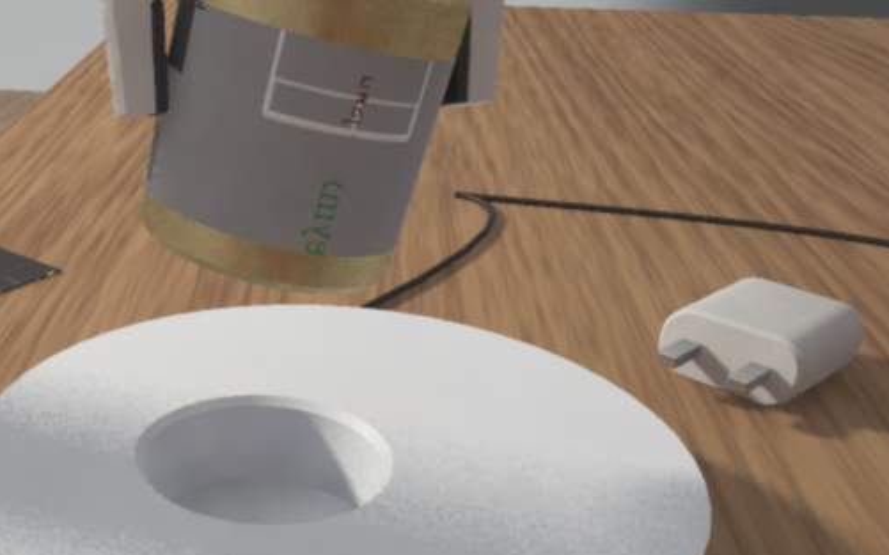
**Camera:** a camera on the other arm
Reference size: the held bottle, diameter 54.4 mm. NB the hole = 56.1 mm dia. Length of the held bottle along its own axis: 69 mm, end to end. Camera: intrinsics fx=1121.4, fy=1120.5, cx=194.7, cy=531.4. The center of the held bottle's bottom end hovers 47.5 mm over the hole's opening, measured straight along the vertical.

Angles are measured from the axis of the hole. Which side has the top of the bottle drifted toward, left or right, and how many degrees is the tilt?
Right, 11°
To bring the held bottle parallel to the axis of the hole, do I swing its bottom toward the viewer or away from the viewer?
Away
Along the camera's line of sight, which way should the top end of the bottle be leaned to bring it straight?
Toward the camera
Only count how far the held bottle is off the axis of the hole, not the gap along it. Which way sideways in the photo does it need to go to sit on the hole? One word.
right
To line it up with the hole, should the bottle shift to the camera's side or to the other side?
the camera's side
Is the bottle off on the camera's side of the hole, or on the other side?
the other side
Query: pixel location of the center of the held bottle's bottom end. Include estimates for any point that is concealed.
[261, 246]
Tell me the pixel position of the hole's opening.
[263, 453]
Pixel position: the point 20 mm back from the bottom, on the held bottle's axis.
[285, 152]
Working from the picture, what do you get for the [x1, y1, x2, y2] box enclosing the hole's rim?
[143, 398, 384, 519]
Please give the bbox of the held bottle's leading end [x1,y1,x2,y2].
[146, 204, 375, 293]
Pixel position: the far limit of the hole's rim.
[265, 398]
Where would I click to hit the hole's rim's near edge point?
[260, 519]
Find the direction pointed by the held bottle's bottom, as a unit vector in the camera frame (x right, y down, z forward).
[-0.21, 0.83, 0.52]
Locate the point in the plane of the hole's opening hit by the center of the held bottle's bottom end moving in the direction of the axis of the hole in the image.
[252, 441]
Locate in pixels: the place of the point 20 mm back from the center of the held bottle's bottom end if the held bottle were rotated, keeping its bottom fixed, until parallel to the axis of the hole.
[265, 150]
